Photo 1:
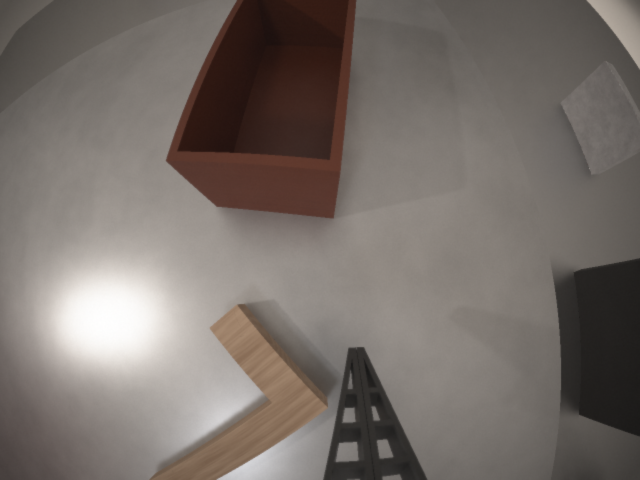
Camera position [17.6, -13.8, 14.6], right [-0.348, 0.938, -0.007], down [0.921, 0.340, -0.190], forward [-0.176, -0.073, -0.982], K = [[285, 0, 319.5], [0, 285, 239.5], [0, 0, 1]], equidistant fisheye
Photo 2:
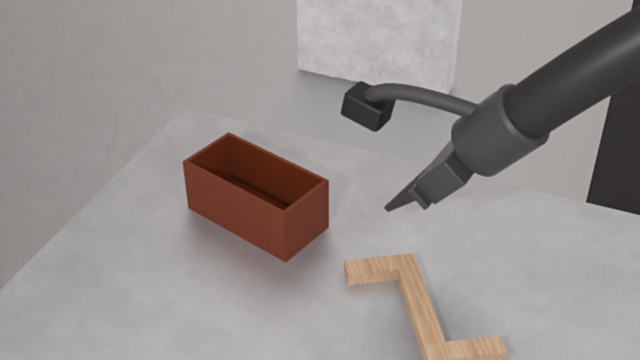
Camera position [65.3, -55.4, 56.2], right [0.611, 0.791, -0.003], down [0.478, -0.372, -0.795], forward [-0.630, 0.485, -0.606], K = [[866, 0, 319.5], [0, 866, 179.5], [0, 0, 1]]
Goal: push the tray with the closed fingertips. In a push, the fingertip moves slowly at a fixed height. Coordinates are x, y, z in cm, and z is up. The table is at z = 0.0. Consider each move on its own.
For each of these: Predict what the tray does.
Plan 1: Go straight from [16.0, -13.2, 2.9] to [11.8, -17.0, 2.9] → It slides along with almost no turn.
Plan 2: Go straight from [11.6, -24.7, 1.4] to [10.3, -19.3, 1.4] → It slides, and turns counterclockwise by about 30° (seen from above).
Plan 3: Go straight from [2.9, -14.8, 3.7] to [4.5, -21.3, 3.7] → It slides, and turns counterclockwise by about 30° (seen from above).
